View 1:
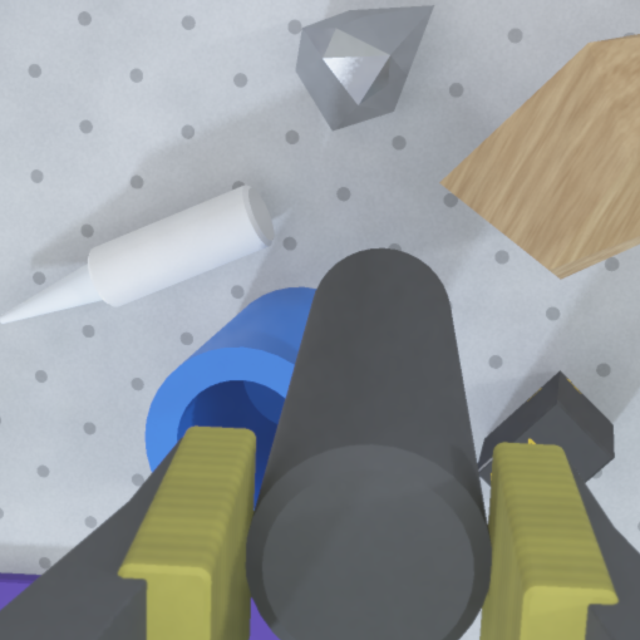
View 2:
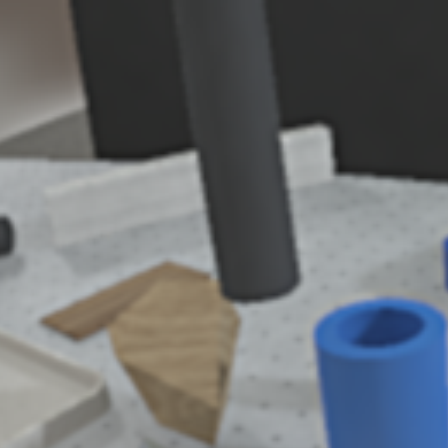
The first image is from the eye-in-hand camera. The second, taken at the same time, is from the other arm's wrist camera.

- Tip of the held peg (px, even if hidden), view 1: [381, 315]
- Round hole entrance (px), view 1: [242, 445]
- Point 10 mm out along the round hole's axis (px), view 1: [229, 461]
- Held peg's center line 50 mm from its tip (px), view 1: [377, 389]
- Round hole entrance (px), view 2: [380, 326]
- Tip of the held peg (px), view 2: [261, 292]
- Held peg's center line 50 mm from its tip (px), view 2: [236, 133]
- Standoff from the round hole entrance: 6.0 mm
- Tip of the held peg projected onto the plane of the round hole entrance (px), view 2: [264, 310]
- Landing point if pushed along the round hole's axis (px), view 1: [385, 308]
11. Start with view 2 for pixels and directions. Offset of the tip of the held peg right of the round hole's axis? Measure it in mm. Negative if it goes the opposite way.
-34.2
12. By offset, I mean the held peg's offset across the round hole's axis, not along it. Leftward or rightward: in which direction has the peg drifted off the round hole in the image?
Leftward
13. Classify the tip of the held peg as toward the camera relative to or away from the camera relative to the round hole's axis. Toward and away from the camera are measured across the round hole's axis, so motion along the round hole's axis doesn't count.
Away
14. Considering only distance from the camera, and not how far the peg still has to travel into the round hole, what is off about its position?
It is too far from the camera
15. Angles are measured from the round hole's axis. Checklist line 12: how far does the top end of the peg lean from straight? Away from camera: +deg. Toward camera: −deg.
8°
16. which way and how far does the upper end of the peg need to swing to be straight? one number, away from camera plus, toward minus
-8°
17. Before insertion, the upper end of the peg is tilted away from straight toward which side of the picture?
Left
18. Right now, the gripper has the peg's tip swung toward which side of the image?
Right
